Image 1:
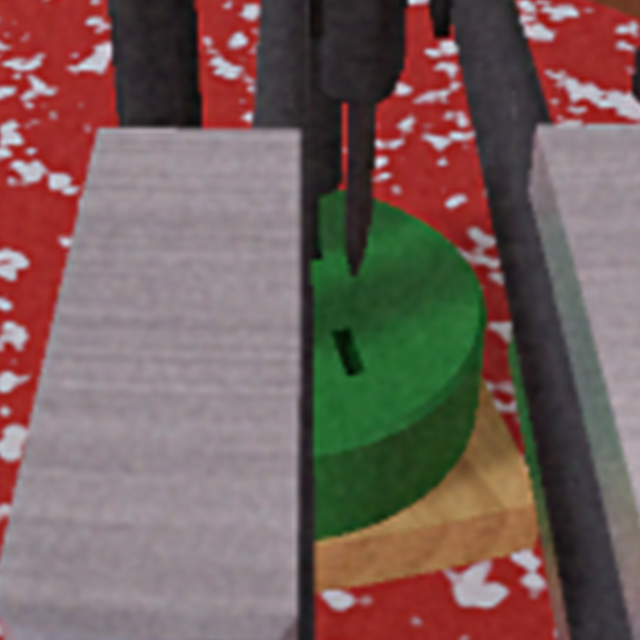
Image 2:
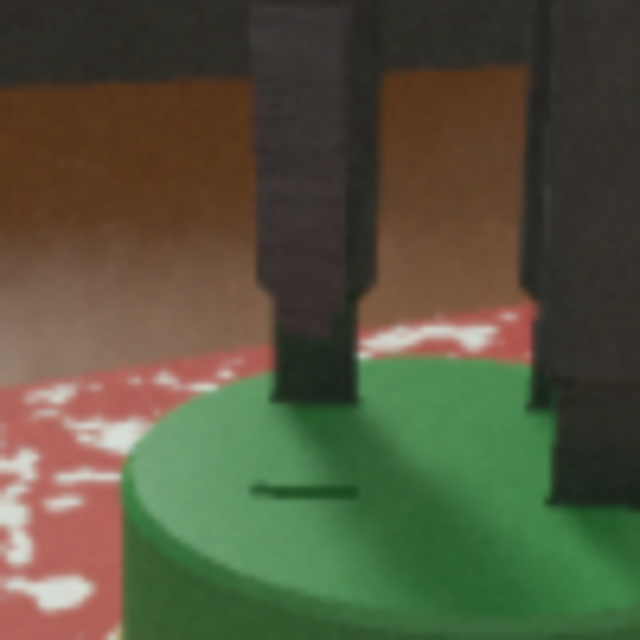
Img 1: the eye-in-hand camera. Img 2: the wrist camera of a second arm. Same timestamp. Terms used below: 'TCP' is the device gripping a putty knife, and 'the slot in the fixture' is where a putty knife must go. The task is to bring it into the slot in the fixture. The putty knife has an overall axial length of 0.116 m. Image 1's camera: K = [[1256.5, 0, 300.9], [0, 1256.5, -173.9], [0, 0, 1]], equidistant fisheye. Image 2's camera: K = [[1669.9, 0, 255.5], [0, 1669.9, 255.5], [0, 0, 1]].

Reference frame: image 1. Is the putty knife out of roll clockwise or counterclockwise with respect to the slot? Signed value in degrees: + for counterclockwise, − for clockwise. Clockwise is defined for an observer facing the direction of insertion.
-27

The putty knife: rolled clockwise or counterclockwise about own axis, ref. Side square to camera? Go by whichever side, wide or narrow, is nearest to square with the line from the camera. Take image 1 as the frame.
Clockwise

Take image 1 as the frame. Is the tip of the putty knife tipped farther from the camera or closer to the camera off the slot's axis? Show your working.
If it were straight, the putty knife would be seen about 51° from end-on
It's seen about 49° from end-on
Its tail end leans 51 - 49 = 2° closer to the camera, so its tip points farther from the camera
So: Farther

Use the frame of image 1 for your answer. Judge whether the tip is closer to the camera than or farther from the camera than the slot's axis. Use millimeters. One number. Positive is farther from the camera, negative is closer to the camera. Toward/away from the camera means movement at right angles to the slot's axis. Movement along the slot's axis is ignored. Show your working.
Image 1: tip at [357, 265], slot at [348, 351]
Image 2: tip at [308, 334], slot at [304, 492]
Let g be the gap along the axis, d the offset away from image 1's camera, and s the offset to the right in image 1
s ≈ 1.3 mm
In image 1 it looks 14.0 mm out along the axis: 0.73 g + 0.68 d = 14.0
In image 2 it looks 16.4 mm out along the axis: 0.91 g - 0.12 d - 0.39 s = 16.4
Solving: g = 18.7 mm, d = 0.6 mm
So: +0.6

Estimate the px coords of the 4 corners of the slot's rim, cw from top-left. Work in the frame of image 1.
[330, 331], [349, 328], [366, 373], [346, 376]

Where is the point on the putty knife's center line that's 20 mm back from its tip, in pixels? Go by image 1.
[360, 166]

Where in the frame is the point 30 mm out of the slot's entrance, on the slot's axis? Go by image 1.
[350, 210]

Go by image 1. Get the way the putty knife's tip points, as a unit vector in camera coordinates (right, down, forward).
[0.00, 0.93, 0.36]

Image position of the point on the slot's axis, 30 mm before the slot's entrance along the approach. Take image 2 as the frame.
[307, 224]

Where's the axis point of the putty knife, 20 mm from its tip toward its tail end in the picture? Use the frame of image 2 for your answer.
[303, 146]

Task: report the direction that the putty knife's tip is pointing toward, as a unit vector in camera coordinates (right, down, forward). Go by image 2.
[0.03, 0.96, 0.27]

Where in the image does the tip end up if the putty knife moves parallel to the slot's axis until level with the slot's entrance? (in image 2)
[305, 497]

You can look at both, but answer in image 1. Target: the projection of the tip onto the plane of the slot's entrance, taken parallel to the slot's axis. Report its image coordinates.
[356, 349]
